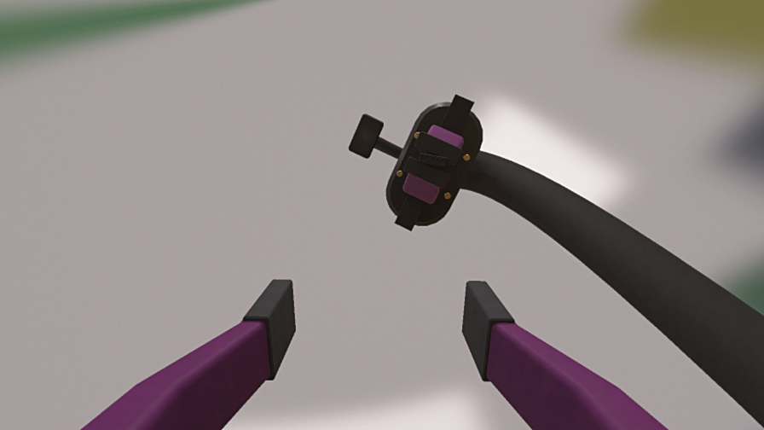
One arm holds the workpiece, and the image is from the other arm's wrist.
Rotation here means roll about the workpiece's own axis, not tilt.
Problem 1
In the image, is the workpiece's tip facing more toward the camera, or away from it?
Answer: Toward

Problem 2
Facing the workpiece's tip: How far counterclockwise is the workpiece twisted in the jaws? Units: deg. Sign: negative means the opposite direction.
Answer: 14

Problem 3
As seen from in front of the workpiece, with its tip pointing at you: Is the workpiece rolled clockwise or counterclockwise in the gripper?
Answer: Counterclockwise

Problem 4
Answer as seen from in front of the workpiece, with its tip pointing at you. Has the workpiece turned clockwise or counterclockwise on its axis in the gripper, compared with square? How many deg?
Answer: Counterclockwise, 14°

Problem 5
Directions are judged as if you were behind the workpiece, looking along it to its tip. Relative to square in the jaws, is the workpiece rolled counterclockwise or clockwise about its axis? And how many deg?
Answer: Clockwise, 14°
